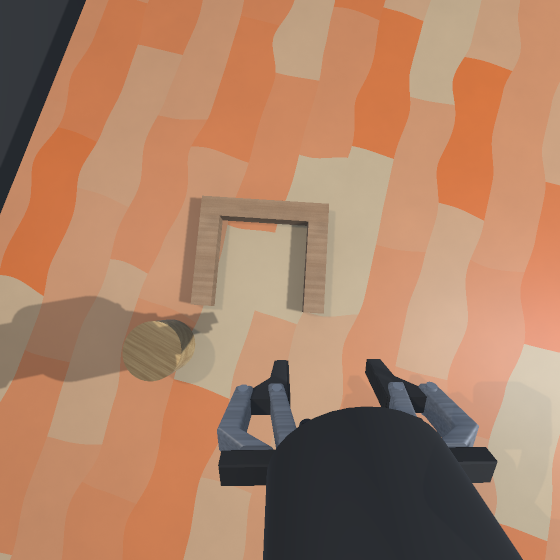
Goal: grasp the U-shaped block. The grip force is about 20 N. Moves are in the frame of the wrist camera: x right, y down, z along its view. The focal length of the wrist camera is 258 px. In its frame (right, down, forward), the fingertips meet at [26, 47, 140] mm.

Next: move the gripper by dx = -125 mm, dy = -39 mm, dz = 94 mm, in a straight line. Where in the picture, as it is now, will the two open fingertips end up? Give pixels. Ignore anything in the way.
[147, 289] and [193, 288]

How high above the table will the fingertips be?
7 mm

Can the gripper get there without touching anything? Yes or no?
No
